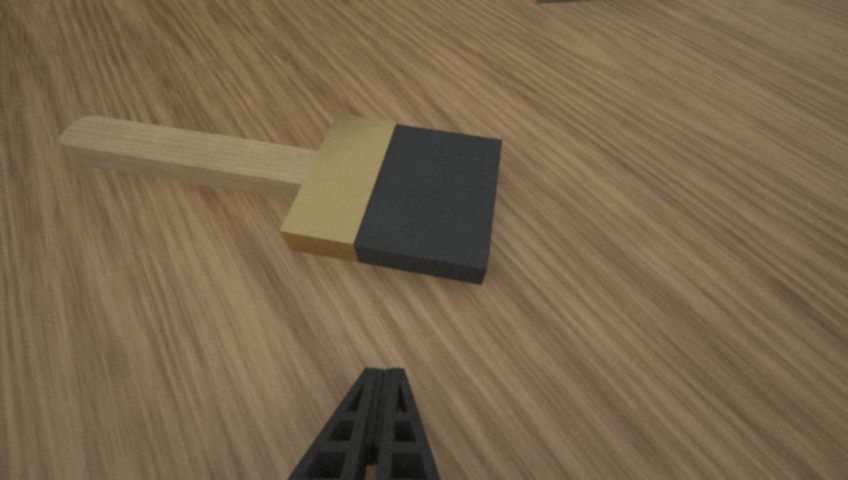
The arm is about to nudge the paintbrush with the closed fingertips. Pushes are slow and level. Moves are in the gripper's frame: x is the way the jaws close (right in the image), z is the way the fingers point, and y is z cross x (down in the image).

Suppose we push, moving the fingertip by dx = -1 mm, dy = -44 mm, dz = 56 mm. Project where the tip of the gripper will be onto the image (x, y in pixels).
(394, 187)

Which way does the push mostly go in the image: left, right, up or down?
up

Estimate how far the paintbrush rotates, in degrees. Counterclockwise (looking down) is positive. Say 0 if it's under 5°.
16
